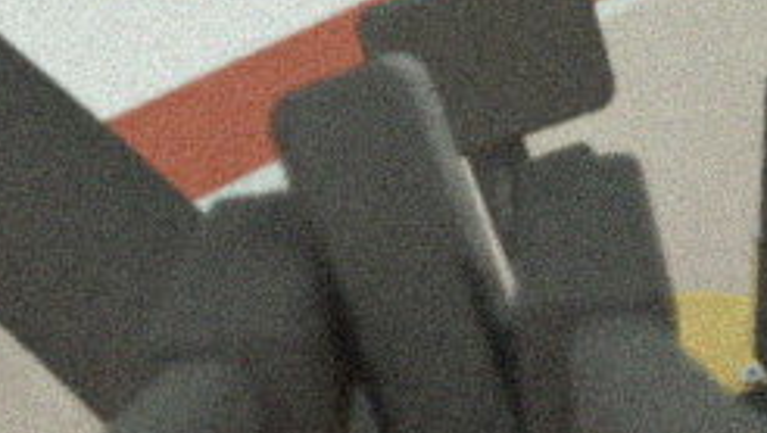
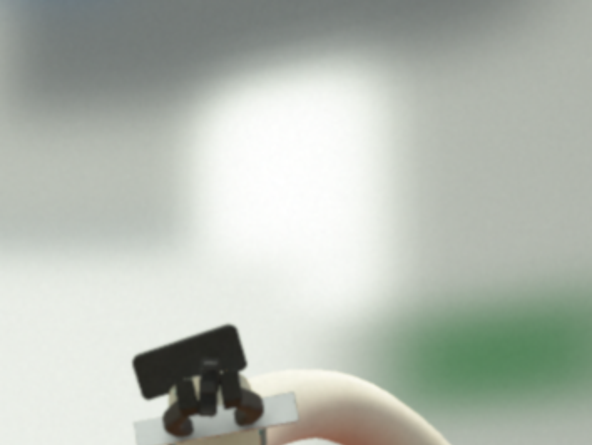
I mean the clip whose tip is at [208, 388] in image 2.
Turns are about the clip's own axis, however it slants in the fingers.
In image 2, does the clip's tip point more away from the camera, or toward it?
toward

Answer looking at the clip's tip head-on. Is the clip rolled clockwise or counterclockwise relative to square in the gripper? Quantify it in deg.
clockwise, 13 degrees

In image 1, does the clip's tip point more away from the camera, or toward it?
away

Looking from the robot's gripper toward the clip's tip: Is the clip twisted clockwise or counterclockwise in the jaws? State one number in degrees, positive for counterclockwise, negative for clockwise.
13

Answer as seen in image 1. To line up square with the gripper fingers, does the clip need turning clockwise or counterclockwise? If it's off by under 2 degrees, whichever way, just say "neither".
clockwise

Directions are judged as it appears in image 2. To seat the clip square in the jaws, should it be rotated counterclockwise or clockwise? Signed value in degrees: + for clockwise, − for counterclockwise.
-13
